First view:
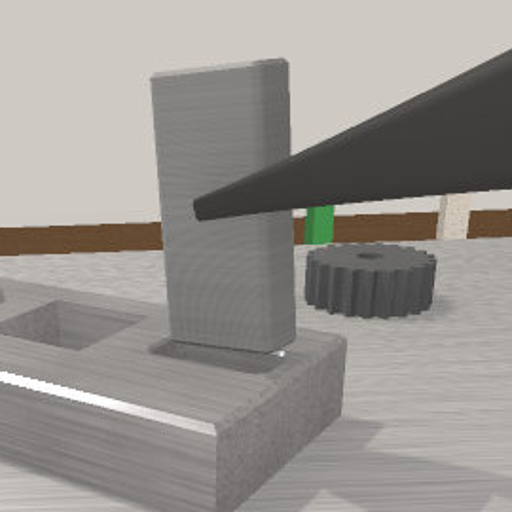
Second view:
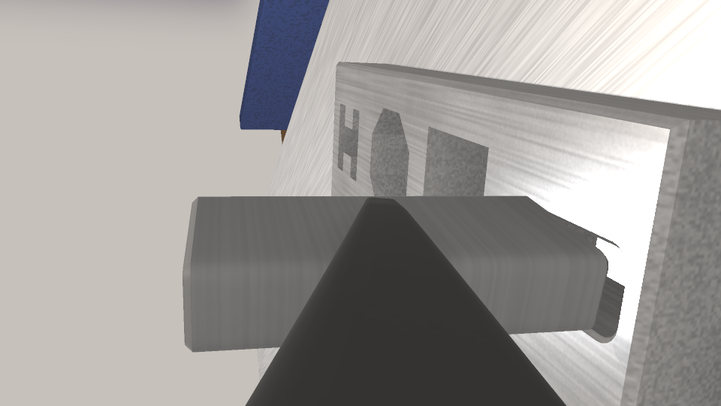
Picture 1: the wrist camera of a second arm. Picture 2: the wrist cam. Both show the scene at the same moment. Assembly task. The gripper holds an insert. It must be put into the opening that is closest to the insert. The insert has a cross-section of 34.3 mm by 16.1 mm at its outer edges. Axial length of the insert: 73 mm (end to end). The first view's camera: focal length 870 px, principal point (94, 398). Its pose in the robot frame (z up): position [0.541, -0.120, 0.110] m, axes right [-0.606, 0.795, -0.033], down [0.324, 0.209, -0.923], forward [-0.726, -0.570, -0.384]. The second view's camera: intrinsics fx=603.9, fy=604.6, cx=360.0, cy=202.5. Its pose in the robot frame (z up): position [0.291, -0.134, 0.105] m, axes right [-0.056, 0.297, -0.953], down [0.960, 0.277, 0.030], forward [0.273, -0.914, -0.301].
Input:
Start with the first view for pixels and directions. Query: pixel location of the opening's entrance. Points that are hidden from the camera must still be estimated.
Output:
(217, 352)
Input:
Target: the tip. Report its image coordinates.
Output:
(231, 341)
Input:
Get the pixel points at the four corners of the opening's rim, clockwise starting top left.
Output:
(144, 350), (178, 333), (291, 354), (261, 374)
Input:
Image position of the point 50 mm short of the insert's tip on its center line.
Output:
(222, 160)
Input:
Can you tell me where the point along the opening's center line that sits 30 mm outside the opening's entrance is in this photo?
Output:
(219, 247)
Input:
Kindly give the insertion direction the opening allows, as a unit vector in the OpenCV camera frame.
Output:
[0.03, 0.92, 0.38]
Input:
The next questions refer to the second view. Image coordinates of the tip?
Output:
(558, 256)
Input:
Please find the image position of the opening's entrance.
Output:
(559, 265)
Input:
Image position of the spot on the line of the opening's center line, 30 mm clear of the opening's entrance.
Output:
(430, 275)
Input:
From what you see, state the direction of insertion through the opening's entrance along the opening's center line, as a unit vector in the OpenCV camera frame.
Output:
[0.95, -0.03, 0.30]
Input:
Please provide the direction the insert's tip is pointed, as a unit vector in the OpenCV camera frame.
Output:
[0.98, 0.00, 0.22]
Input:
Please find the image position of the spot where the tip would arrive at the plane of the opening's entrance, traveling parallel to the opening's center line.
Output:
(569, 255)
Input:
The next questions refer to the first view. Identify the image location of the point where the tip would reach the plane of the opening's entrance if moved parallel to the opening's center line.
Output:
(231, 351)
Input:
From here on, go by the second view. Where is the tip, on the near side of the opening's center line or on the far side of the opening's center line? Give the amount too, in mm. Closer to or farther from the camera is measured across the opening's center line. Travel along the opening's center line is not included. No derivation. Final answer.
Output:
near side, 4 mm
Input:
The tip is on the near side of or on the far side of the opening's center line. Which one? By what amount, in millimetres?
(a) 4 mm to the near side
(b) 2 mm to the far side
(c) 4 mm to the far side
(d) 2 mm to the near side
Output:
a
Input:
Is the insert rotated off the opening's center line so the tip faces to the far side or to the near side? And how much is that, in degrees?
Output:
near side, 5°
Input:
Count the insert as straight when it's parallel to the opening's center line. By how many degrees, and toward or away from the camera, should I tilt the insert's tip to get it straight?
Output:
5 degrees, away from the camera.
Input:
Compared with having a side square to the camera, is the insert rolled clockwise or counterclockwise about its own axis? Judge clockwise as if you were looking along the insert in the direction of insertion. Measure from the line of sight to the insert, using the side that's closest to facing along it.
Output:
clockwise
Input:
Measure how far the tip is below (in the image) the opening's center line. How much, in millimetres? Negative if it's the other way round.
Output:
-2
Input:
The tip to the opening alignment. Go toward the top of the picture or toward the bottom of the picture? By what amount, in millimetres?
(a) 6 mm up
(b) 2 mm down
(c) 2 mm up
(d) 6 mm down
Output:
b
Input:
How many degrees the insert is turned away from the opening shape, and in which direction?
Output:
5° clockwise
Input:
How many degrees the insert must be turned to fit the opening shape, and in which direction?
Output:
5° counterclockwise
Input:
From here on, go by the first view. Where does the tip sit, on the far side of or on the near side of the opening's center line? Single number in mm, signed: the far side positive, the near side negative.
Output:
2
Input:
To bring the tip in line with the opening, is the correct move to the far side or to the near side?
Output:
near side
